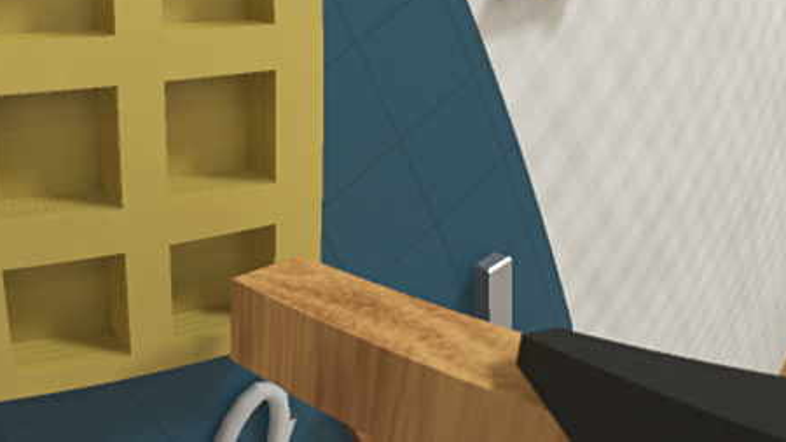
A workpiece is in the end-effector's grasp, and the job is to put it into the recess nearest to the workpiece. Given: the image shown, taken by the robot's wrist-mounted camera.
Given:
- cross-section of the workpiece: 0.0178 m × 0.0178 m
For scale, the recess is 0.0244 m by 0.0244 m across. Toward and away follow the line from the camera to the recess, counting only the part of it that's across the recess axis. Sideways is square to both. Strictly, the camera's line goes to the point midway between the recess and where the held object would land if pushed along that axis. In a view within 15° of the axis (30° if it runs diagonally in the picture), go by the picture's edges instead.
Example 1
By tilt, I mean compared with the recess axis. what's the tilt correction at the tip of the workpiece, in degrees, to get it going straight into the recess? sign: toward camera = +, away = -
-8.9°

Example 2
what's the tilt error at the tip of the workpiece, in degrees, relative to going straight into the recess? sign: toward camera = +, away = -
+8.9°

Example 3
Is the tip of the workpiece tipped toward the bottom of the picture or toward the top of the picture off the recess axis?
down

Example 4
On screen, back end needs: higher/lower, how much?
Lower, 10.3°

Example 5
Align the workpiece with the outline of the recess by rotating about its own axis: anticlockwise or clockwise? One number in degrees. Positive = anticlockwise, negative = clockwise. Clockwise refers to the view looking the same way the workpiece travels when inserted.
+2.0

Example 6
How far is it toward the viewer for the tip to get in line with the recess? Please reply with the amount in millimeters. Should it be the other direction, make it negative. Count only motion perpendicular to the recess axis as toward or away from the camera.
+0.6

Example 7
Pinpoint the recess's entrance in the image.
(225, 286)

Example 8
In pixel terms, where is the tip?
(262, 305)

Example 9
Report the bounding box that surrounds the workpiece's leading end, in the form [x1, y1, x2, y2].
[230, 259, 292, 351]

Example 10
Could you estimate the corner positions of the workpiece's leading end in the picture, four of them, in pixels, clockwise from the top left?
(232, 280), (292, 259), (289, 326), (230, 351)

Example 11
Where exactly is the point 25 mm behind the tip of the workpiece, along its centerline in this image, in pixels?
(358, 350)

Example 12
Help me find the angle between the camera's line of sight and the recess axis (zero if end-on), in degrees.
36.5

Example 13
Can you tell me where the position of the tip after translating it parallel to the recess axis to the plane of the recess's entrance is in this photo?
(233, 280)
